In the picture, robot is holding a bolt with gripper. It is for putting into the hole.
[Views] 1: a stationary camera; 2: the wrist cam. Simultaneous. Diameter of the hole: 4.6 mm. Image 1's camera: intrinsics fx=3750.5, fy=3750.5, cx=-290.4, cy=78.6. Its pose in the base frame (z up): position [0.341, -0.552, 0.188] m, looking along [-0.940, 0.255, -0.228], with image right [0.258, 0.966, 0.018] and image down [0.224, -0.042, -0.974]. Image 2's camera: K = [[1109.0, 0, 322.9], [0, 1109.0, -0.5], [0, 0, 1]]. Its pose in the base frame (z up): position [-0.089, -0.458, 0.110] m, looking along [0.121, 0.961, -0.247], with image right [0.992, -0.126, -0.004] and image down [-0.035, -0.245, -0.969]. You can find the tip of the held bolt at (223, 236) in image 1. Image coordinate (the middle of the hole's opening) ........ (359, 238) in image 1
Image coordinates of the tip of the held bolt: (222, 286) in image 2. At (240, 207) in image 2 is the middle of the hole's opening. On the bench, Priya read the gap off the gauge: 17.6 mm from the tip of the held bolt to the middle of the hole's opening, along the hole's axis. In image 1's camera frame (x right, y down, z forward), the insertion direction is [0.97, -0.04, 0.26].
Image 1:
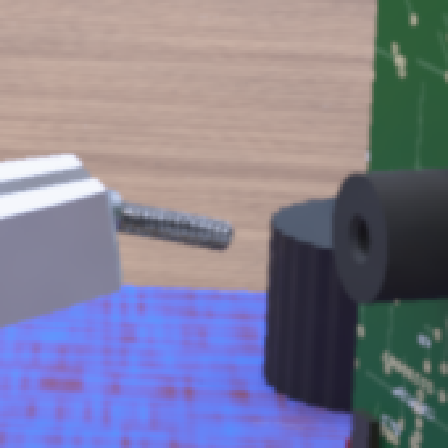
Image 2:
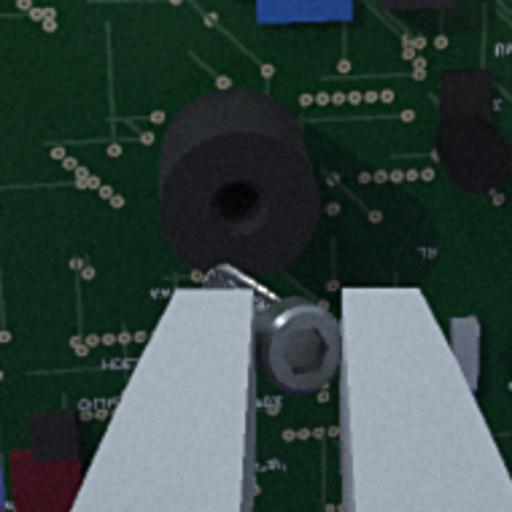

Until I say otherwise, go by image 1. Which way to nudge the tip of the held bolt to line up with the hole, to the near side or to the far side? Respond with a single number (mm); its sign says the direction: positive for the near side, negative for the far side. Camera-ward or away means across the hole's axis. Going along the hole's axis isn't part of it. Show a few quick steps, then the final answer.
Image 1: tip at (223, 236), hole at (359, 238)
Image 2: tip at (222, 286), hole at (240, 207)
Let g be the gap along the axis, d the offset away from image 1's camera, and s the offset downward in image 1
s ≈ -1.3 mm
In image 1 it looks 17.0 mm out along the axis: 0.91 g + 0.41 d = 17.0
In image 2 it looks -2.4 mm across the axis (right is positive): -0.98 d + 0.2 s = -2.4
Solving: g = 17.7 mm, d = 2.2 mm
Answer: 2.2
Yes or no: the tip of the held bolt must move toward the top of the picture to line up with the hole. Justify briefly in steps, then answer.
Tip at (223, 236), hole at (359, 238)
Gap along the axis ≈ 17.6 mm
Pushed straight in, it lands at (351, 228)
Its miss has a component of 10.0 px toward the top of the picture
Scale that way ≈ 7.81 px/mm
Offset = 10.0 / 7.81 = 1.3 mm
Answer: no
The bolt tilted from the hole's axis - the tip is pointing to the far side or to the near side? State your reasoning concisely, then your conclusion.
If it were straight, the bolt would be seen about 68° from end-on
It's seen about 51° from end-on
Its tail end leans 68 - 51 = 17° to the near side, so its tip points to the far side
Answer: far side
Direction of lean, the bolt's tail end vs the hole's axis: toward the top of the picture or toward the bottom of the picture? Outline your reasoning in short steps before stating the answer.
Tip at (223, 236)
10 mm back along its center line: (162, 224)
If it were straight, that would be at (150, 240)
The difference has a component of 14.9 px toward the top of the picture
At about 7.92 px/mm, that's 14.9 / 7.92 = 1.9 mm
Its tail end leans asin(1.9 / 10) = 11° that way, so its tip points toward the bottom of the picture
Answer: up
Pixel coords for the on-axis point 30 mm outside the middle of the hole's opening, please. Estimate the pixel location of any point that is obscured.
(139, 251)
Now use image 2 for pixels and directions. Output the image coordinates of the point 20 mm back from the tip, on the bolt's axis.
(295, 343)
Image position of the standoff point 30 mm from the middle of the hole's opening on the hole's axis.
(260, 368)
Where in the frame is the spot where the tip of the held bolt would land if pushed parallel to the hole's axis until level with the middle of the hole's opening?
(216, 203)
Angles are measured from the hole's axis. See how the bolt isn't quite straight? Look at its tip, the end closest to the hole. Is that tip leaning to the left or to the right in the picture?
Left
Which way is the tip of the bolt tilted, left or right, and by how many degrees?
Left, 15 degrees
